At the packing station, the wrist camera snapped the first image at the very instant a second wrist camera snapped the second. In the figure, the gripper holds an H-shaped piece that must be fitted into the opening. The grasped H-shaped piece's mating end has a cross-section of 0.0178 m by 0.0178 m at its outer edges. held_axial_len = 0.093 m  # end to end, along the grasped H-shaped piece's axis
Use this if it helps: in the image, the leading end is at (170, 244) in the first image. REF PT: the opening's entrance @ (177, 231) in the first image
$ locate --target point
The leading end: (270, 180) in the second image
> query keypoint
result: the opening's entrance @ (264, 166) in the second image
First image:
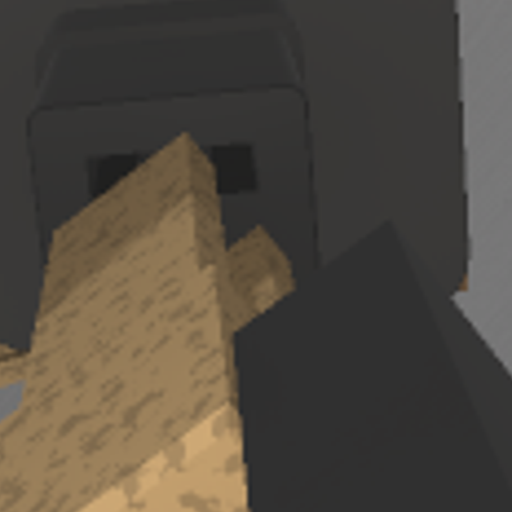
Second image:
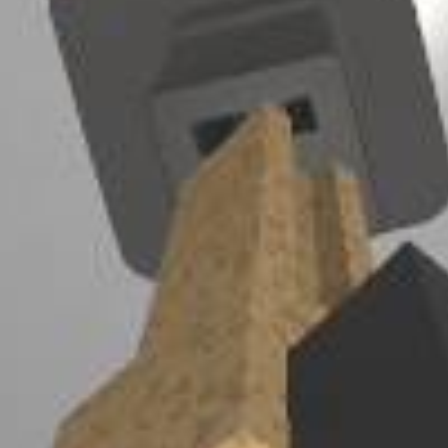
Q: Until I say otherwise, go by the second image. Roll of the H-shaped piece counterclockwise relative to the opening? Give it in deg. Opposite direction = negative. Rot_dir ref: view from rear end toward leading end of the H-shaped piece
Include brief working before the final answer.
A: Across its leading end, its midline runs from (225, 140) to (314, 218)
Matched to the opening, that would run from (255, 124) to (284, 233)
So it's rolled about 33° counterclockwise
Answer: 33
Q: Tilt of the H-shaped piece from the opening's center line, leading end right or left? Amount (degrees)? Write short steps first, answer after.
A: Leading end at (270, 180)
50 mm back along its center line: (263, 344)
If it were straight, that would be at (270, 343)
The difference has a component of 6.8 px left
At about 10.0 px/mm, that's 6.8 / 10.0 = 0.7 mm
Its rear end leans asin(0.7 / 50) = 1° that way, so its leading end points right
Answer: Right, 1°
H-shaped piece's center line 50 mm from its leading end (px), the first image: (178, 417)
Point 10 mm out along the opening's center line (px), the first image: (178, 257)
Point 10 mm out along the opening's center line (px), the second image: (264, 188)
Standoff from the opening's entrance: 6.1 mm
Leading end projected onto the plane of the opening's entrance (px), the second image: (270, 166)
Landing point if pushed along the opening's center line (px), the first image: (171, 229)
